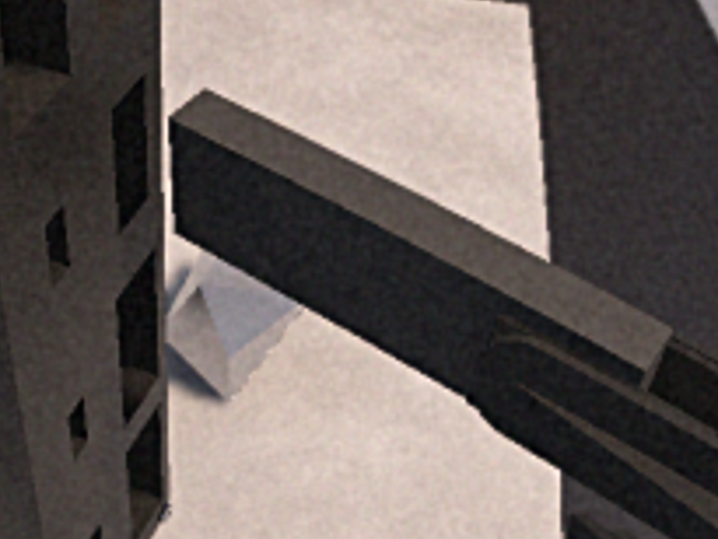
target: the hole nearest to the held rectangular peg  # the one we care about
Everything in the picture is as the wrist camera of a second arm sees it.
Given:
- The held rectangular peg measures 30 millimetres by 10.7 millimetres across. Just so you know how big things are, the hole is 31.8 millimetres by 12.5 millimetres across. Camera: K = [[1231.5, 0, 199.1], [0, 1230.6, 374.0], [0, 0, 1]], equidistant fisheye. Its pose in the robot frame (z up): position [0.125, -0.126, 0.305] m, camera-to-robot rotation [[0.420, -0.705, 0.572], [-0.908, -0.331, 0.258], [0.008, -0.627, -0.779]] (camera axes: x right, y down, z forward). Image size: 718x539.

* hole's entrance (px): (131, 156)
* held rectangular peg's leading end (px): (188, 162)
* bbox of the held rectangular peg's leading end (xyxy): [167, 87, 207, 233]
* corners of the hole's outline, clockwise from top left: (144, 72), (148, 198), (118, 237), (111, 110)
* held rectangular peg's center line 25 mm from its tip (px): (295, 218)
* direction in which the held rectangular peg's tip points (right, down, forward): [-0.78, -0.48, 0.40]
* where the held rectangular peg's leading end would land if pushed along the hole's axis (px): (145, 148)
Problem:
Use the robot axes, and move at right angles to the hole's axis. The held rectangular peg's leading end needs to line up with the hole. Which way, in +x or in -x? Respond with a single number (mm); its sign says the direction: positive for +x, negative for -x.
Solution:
-5.7
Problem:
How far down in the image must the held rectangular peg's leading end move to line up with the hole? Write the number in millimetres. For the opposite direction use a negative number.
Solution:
2.4
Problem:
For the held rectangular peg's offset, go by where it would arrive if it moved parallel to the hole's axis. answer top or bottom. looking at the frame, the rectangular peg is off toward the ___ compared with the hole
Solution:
top
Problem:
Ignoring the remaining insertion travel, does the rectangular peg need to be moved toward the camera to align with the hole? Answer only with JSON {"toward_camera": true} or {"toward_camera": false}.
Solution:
{"toward_camera": true}
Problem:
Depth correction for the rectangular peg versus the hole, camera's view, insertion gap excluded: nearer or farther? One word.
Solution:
nearer
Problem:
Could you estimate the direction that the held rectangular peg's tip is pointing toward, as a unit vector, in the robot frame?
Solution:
[0.24, 0.97, -0.01]
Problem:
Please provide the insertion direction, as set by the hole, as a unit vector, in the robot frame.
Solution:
[0.03, 1.00, 0.00]
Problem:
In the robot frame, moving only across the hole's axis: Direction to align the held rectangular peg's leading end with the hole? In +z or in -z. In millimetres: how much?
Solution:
2.3 mm +z
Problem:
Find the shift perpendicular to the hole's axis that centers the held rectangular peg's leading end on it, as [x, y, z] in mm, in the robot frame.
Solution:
[-5.7, 0.2, 2.3]
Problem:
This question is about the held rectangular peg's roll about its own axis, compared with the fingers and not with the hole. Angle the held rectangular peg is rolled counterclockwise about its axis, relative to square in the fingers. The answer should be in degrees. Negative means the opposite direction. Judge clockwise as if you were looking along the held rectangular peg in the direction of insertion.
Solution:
17
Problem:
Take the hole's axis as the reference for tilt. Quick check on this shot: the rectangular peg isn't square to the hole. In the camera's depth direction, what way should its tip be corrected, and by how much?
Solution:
Toward the camera, 9°
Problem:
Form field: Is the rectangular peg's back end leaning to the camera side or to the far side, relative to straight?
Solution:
The back end leans 9° to the camera side.
